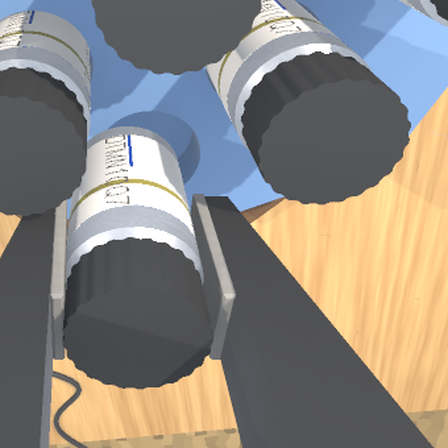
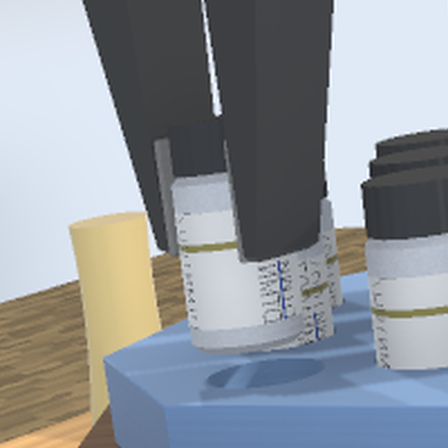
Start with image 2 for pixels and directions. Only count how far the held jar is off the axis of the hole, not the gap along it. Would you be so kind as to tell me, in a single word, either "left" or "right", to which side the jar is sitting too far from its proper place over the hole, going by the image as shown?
left
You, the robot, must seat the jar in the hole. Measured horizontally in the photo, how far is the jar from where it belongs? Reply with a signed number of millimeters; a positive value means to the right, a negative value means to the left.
-3 mm
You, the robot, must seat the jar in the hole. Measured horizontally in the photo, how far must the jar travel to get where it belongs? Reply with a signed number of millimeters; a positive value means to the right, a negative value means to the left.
+3 mm
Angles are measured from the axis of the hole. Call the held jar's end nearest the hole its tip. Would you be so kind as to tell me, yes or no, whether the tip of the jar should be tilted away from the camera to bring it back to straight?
Yes
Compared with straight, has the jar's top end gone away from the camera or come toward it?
Away
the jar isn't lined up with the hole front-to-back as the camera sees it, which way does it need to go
forward, toward the camera
